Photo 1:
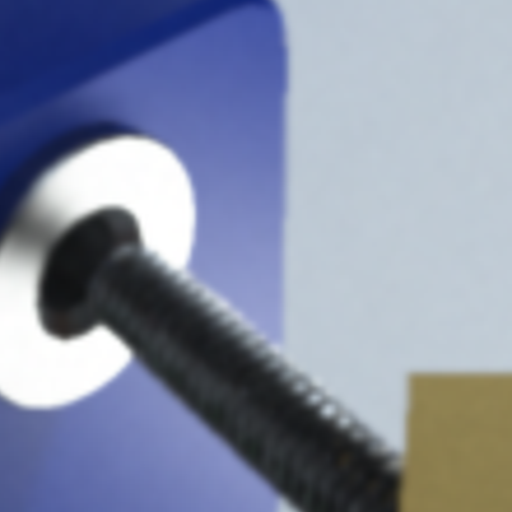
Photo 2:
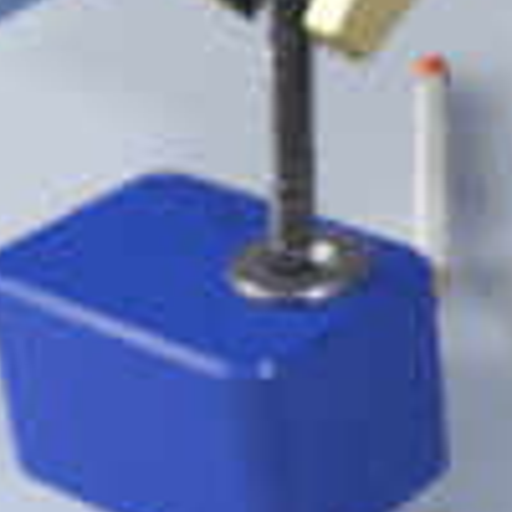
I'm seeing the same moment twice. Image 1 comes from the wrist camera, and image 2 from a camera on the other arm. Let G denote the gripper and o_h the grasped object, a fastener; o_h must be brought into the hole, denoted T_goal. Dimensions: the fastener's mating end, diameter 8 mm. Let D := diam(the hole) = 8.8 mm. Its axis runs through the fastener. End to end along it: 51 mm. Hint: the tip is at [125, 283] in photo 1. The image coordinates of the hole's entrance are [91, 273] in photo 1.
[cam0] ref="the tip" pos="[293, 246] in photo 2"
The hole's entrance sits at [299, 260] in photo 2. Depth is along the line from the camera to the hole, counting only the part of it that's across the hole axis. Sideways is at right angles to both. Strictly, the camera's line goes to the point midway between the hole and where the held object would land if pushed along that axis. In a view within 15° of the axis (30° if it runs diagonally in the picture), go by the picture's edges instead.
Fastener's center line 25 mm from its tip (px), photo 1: [324, 462]
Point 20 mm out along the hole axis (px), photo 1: [270, 387]
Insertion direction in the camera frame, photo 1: [-0.72, -0.27, 0.64]
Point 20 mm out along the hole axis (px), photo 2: [287, 151]
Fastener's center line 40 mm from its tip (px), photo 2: [290, 11]
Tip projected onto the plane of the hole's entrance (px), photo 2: [295, 262]
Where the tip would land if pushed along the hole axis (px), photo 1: [100, 267]
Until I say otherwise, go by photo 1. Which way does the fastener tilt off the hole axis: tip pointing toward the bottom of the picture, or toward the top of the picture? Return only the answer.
Up
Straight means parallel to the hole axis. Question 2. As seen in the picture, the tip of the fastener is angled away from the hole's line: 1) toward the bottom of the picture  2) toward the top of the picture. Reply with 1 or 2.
2
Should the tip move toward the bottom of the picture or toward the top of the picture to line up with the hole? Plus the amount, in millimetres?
Down, 0.8 mm
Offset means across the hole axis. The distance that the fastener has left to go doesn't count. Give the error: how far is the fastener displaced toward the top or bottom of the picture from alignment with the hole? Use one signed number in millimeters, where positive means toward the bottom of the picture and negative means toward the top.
-0.8 mm
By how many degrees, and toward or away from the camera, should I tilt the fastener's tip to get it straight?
5 degrees, toward the camera.
